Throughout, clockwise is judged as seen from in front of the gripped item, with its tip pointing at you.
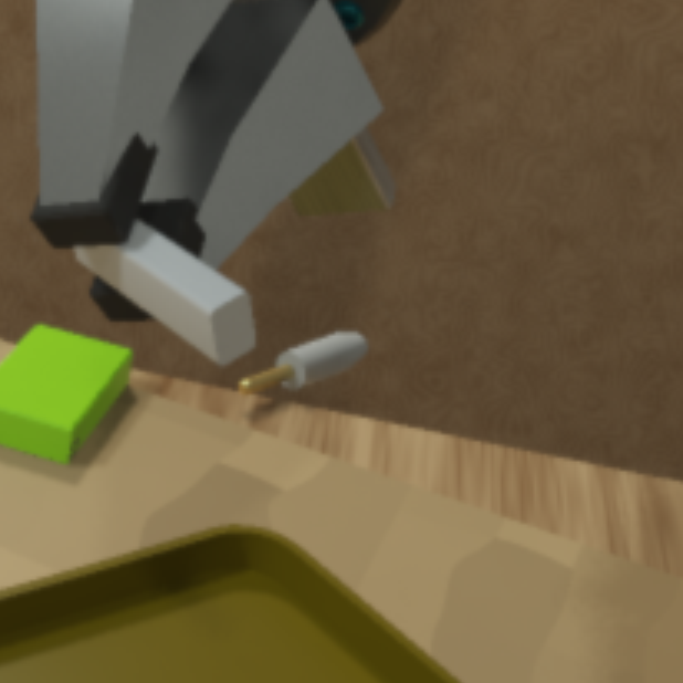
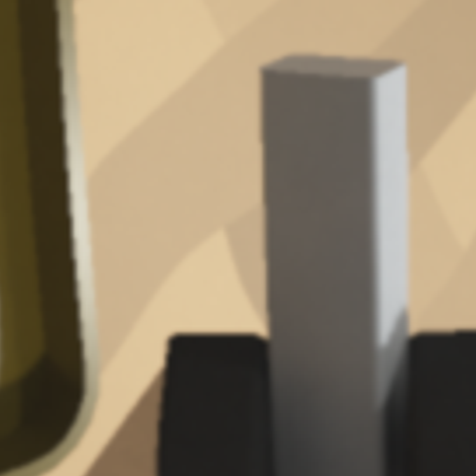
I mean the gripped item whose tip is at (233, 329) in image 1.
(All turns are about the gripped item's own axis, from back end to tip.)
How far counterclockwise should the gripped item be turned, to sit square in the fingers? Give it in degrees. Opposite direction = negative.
21
